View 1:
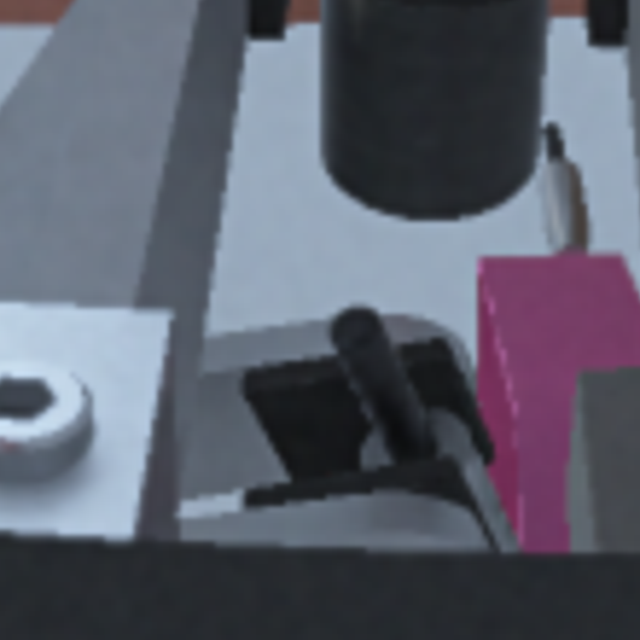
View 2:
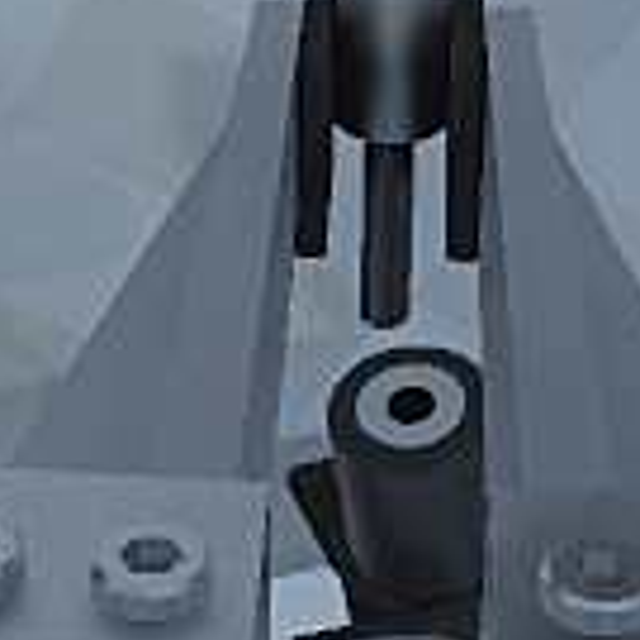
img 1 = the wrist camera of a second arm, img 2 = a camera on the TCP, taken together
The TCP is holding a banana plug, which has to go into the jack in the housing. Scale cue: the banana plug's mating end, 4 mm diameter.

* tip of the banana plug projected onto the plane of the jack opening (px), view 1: (354, 156)
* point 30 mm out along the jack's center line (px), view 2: (373, 154)

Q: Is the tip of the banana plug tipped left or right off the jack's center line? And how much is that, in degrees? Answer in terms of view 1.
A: 16° left

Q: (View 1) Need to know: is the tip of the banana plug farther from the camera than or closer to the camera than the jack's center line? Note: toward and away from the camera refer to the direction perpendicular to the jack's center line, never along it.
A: closer
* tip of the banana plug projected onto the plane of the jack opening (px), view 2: (404, 450)
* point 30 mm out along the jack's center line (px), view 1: (418, 440)
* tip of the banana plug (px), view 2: (384, 321)

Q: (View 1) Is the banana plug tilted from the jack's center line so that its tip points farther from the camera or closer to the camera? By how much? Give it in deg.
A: 8° closer

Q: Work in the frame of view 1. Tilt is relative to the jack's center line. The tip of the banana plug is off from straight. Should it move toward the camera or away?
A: away

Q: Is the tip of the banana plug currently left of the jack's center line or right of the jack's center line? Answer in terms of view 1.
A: left
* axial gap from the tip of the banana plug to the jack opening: 16 mm
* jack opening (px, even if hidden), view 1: (429, 150)
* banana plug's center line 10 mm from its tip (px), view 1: (388, 398)
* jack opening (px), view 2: (410, 405)
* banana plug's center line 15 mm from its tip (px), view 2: (389, 153)
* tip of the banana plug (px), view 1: (352, 323)

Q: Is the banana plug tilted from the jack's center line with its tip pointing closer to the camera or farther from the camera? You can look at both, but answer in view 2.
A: closer

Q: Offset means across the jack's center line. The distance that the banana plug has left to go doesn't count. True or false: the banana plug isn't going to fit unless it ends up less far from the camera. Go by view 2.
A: False

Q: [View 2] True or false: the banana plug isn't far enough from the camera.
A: True
